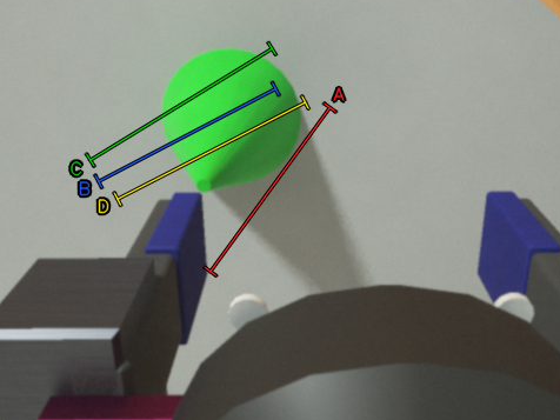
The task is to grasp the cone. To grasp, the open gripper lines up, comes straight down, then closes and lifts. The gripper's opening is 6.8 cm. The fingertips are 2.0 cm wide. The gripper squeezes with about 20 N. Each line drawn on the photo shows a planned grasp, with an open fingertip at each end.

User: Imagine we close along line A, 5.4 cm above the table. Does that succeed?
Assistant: No
